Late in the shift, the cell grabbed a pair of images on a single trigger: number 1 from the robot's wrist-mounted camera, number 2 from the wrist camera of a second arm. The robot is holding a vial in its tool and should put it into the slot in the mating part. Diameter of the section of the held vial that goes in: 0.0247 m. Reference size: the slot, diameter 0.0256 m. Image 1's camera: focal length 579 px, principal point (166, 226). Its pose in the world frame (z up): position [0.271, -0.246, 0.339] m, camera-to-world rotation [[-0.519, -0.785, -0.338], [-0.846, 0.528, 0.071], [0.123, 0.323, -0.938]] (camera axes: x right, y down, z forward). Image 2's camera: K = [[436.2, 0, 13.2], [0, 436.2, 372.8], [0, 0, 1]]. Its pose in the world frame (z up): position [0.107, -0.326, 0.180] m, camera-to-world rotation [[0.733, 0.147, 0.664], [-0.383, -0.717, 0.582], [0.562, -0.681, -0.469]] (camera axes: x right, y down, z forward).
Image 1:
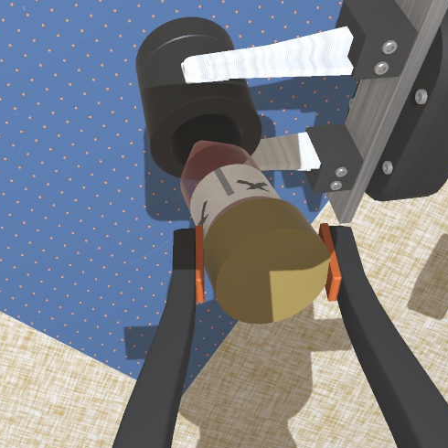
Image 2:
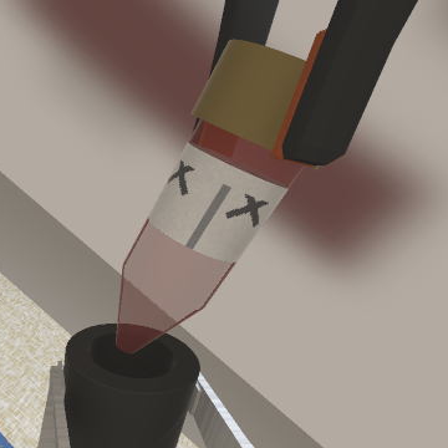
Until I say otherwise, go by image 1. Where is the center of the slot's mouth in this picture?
(206, 142)
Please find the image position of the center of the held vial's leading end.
(201, 148)
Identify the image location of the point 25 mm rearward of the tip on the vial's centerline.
(220, 183)
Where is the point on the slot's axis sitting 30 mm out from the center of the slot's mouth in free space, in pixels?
(223, 208)
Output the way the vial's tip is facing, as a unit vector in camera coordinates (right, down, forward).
[-0.20, -0.55, 0.81]
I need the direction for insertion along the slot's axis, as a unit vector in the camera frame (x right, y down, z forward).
[-0.14, -0.79, 0.60]
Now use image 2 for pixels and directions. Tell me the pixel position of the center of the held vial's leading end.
(124, 347)
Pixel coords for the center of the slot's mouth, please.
(131, 353)
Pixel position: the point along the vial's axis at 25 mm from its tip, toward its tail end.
(169, 275)
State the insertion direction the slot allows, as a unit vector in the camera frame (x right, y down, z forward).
[-0.02, 0.82, 0.57]
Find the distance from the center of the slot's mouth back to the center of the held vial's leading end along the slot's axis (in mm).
1.1
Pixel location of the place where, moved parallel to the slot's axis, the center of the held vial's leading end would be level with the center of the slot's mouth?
(124, 350)
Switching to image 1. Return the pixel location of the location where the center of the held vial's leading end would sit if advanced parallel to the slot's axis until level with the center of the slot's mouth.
(200, 146)
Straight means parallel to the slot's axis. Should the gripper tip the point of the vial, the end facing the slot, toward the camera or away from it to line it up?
Toward the camera
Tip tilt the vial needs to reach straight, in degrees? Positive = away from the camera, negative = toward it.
-17°
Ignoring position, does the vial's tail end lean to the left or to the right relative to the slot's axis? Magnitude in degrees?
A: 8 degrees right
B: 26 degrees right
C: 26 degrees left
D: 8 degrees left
A
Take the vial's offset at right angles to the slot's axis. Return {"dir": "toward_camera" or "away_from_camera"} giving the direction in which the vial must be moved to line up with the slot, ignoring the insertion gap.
{"dir": "toward_camera"}
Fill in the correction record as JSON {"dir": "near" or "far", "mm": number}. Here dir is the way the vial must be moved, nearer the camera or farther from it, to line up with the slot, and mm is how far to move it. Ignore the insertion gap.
{"dir": "near", "mm": 1.2}
